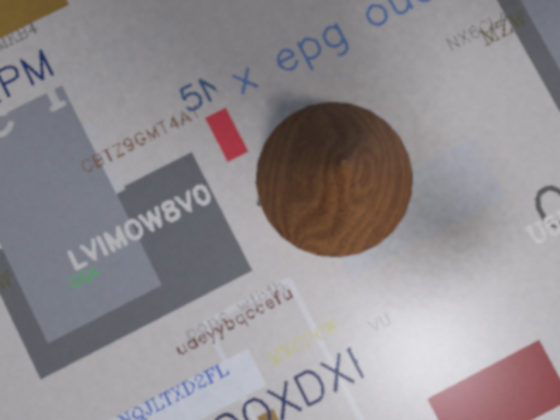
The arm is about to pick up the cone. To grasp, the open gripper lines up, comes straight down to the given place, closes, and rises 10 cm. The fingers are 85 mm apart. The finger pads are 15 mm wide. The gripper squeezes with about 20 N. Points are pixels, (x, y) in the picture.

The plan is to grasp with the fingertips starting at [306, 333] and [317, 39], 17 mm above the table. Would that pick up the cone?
No.
